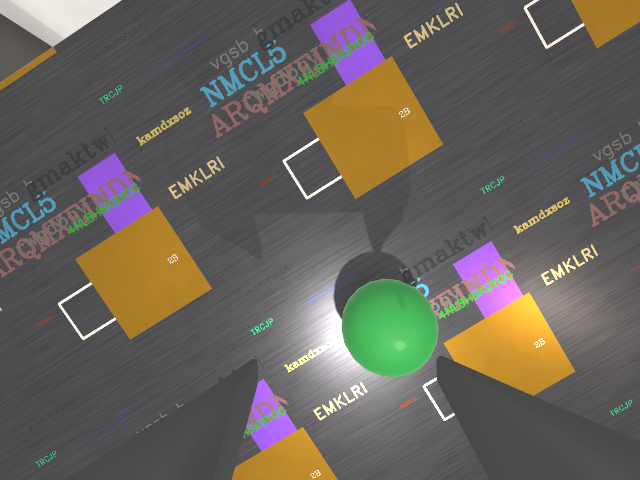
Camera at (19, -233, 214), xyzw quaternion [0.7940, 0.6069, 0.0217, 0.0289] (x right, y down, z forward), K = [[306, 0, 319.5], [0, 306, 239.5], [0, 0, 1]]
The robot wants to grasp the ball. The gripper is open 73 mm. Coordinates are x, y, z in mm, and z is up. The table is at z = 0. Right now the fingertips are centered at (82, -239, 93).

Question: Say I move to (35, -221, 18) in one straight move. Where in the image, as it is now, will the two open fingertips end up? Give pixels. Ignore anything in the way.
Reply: (288, 238) and (402, 236)

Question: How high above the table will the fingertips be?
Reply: 18 mm

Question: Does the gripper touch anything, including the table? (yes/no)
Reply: no

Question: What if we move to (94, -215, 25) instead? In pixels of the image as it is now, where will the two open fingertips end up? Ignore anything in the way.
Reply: (321, 325) and (437, 323)

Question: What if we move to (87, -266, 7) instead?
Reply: (247, 325) and (353, 324)
